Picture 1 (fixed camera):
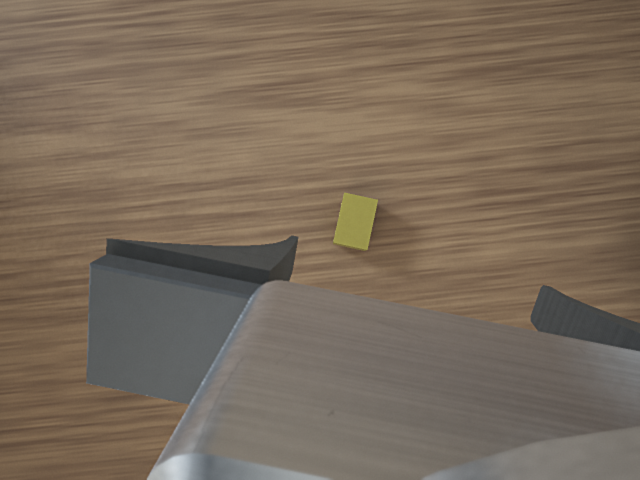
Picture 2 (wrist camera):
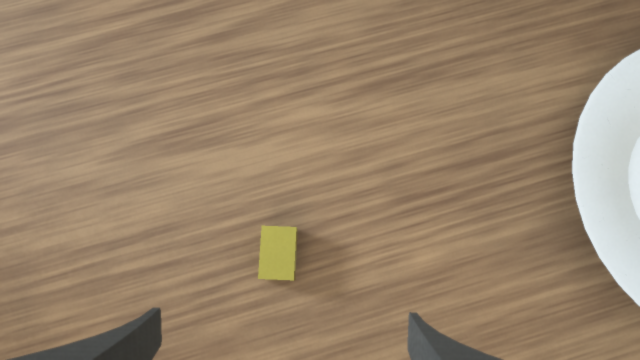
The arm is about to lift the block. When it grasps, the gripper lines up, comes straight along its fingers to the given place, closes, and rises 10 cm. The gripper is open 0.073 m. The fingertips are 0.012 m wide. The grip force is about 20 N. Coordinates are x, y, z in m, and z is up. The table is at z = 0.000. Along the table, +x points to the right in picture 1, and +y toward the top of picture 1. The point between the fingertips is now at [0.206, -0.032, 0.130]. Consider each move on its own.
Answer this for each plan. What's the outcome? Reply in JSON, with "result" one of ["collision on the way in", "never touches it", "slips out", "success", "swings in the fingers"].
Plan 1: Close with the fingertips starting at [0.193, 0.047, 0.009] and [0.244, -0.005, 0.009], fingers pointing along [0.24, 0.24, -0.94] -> {"result": "never touches it"}
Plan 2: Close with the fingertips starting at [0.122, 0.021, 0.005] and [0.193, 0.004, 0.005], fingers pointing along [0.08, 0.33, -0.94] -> {"result": "collision on the way in"}
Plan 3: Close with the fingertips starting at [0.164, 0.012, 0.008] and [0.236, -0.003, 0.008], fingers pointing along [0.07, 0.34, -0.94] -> {"result": "success"}
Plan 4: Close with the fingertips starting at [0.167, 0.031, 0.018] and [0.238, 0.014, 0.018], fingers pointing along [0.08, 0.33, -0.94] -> {"result": "never touches it"}
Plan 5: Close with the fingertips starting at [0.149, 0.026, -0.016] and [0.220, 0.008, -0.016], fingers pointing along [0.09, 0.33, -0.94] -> {"result": "collision on the way in"}
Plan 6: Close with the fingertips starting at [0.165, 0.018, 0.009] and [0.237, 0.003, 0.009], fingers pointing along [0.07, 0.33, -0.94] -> {"result": "success"}
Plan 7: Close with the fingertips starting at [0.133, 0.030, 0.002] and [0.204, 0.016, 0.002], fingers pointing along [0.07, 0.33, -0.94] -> {"result": "collision on the way in"}
